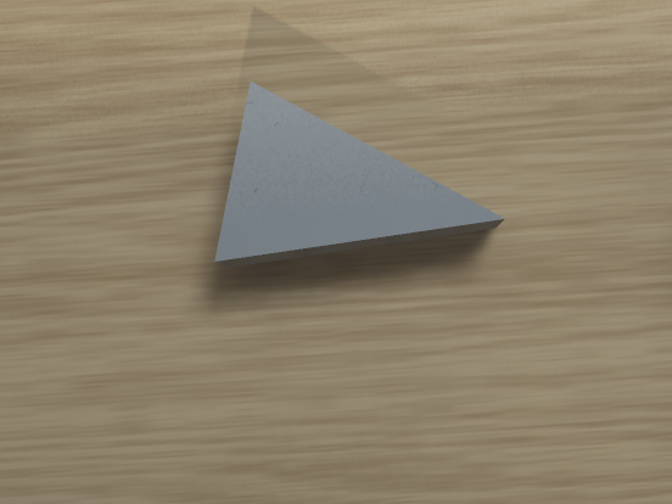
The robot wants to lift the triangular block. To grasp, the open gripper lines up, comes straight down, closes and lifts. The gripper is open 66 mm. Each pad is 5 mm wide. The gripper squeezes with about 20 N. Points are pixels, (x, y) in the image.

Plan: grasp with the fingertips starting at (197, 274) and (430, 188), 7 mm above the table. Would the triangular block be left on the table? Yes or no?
Yes
